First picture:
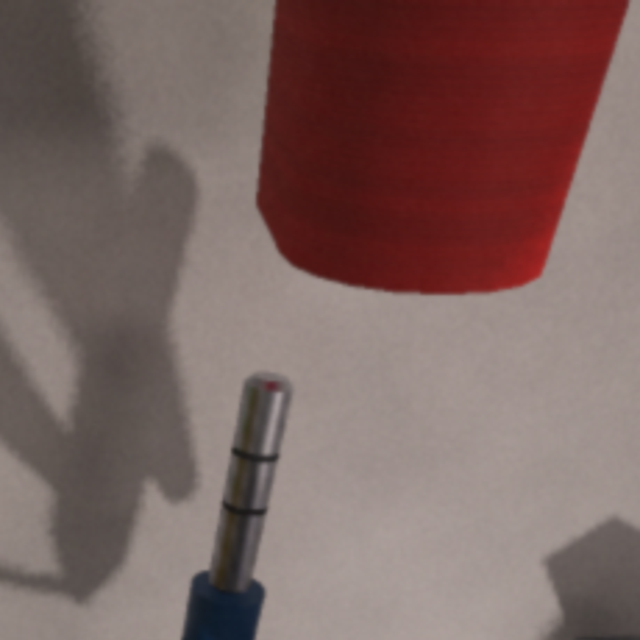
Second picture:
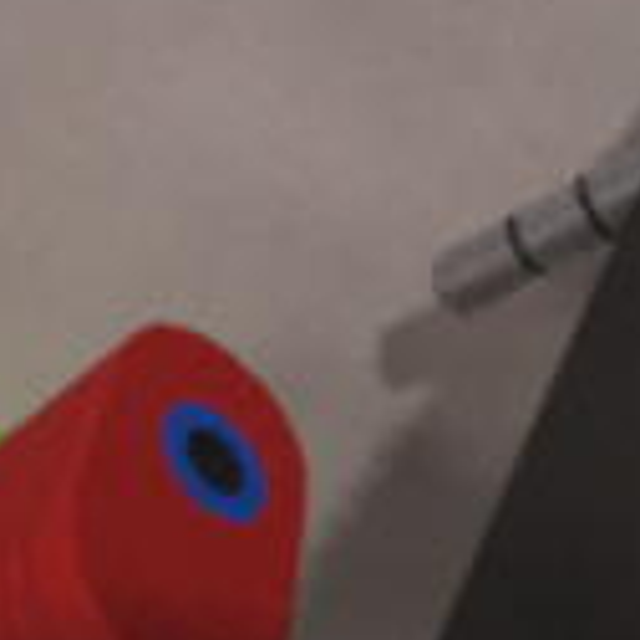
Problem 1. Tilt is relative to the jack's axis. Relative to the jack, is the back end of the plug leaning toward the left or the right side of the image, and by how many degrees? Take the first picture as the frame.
Toward the left side, 4.1 degrees
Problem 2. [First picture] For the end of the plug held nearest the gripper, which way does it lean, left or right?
left
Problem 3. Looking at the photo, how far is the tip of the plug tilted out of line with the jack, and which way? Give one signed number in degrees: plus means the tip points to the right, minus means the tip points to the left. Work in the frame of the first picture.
4.1°
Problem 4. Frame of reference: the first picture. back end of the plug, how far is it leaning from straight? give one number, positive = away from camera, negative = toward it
-8.9°
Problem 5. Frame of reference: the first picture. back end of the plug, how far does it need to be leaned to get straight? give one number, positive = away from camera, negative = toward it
+8.9°
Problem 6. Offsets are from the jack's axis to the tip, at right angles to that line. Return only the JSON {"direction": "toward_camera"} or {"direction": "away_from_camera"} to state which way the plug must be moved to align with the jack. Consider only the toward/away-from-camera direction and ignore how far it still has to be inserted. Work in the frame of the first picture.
{"direction": "toward_camera"}
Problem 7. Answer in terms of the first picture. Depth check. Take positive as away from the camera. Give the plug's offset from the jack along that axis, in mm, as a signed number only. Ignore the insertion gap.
+9.5
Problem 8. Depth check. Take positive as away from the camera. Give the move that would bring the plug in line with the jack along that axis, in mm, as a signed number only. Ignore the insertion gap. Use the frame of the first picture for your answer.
-9.5
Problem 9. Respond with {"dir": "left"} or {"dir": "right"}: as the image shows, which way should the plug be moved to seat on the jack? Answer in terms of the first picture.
{"dir": "right"}
